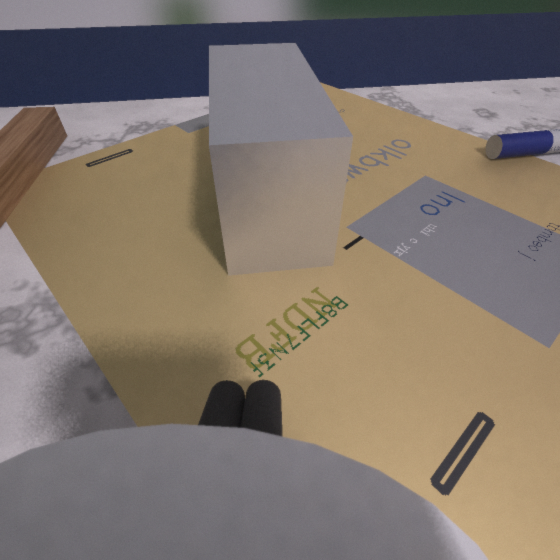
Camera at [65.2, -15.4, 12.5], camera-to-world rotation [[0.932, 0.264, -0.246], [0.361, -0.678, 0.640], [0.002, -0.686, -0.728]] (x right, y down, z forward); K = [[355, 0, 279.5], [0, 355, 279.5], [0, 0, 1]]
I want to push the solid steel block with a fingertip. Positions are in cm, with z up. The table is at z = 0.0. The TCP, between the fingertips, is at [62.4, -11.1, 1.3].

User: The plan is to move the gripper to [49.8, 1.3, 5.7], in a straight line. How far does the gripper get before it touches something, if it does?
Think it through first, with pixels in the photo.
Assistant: Path of the gripper's tip: [245, 402] to [129, 83]
Height above the table: 1.3 cm to 5.7 cm
Nothing is in the way.
Answer: All the way
